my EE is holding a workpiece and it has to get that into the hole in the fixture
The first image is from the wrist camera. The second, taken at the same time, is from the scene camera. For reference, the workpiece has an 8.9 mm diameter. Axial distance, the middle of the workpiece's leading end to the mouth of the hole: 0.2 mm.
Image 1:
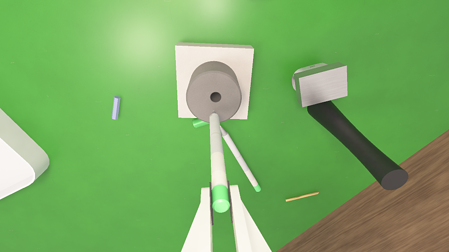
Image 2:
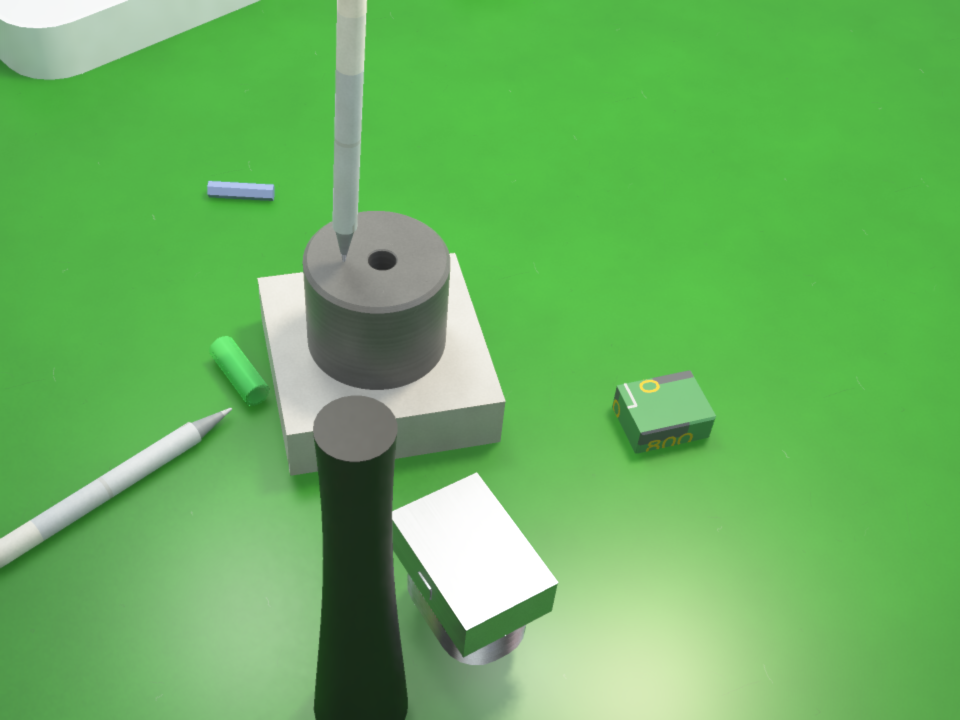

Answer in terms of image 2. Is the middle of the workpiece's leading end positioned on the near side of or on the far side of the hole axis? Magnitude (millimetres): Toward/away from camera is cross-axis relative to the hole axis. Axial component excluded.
near side, 0.9 mm
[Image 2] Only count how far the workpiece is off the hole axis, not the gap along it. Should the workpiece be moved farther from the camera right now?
Yes
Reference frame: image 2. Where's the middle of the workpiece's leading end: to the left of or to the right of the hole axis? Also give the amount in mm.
left, 14.2 mm
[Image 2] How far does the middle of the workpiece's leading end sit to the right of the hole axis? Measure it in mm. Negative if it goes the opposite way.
-14.2
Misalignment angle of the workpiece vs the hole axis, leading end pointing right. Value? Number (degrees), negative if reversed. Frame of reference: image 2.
-2
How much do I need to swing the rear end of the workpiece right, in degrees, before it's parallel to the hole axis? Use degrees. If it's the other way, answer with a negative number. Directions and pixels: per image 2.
-2
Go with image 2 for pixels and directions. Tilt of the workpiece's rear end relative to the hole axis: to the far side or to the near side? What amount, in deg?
near side, 1 deg
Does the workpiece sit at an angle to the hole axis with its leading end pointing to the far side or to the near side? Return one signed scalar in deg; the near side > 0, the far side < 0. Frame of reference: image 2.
-1
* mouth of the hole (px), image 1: (215, 97)
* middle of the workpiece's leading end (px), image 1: (213, 110)
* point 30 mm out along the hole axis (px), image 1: (216, 109)
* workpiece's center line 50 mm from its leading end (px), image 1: (215, 133)
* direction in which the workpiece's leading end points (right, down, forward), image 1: [-0.07, -0.42, 0.90]
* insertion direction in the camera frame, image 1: [-0.04, -0.46, 0.89]
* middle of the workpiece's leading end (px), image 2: (343, 261)
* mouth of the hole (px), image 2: (382, 259)
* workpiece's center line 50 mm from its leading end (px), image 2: (347, 156)
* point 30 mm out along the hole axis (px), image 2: (382, 198)
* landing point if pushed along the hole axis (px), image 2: (343, 261)
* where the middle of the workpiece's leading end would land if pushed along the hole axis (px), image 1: (213, 110)
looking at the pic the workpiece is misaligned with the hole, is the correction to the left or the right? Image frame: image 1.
to the right
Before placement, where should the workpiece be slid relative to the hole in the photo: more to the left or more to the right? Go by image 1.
It should be slid more to the right.
